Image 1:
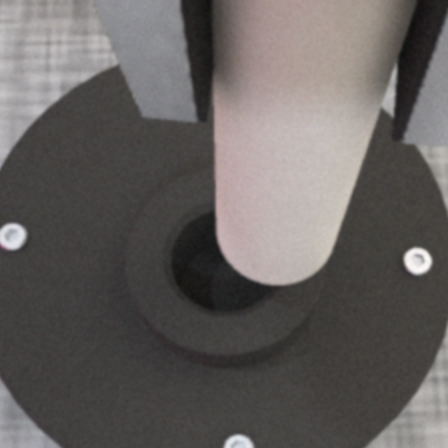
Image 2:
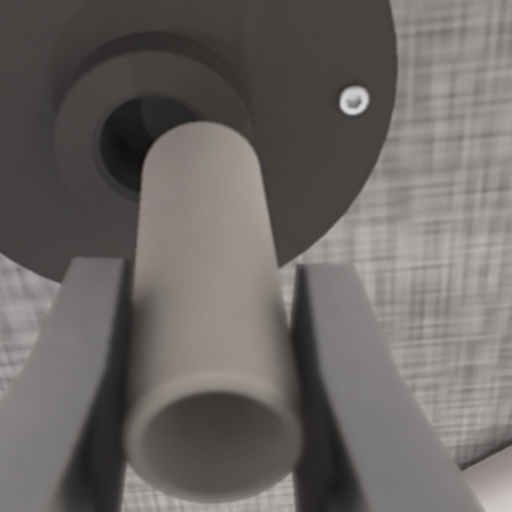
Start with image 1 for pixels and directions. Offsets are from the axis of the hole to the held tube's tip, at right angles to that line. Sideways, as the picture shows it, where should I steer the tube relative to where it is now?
Further left

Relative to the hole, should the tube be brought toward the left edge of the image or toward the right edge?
It should be brought toward the left edge.

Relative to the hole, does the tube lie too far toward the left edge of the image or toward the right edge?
It lies too far toward the right edge.

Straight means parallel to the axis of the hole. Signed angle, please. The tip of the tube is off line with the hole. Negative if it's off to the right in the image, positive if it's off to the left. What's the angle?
3°
